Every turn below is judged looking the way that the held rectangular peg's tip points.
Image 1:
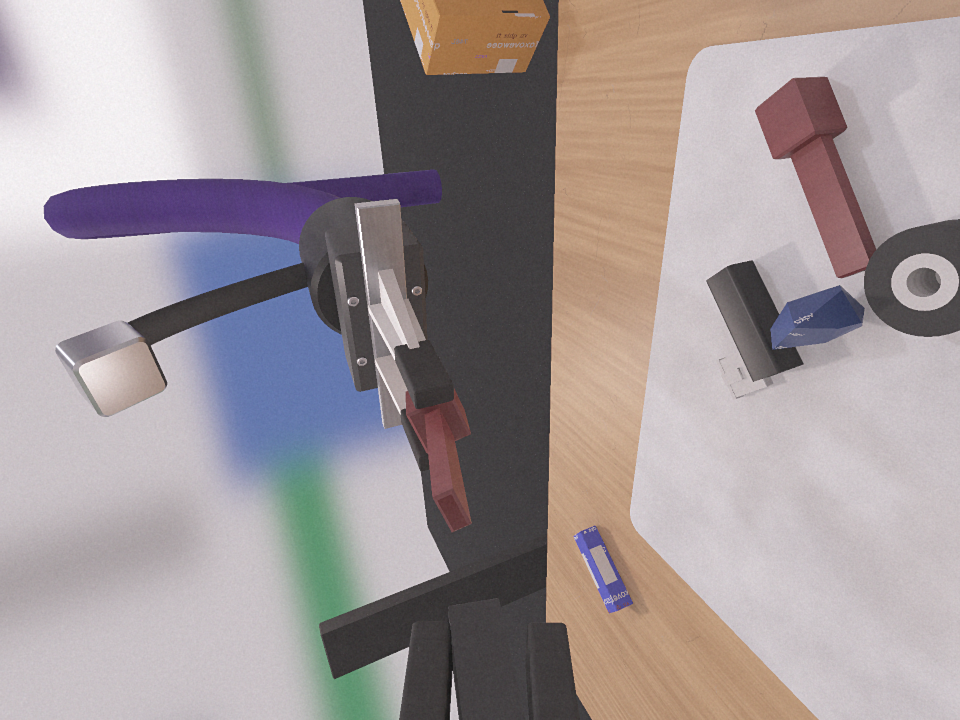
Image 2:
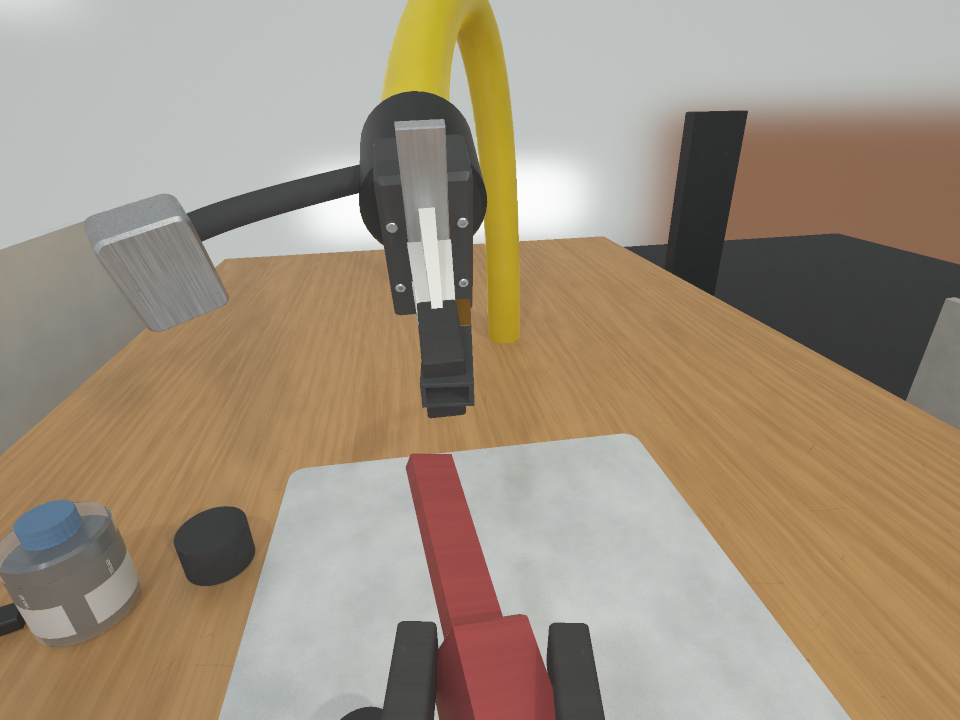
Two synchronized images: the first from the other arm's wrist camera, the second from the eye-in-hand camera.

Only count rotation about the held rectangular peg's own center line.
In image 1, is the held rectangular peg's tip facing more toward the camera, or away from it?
toward
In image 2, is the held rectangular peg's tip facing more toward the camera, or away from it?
away
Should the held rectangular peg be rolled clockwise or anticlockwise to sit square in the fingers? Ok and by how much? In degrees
anticlockwise, 22 degrees
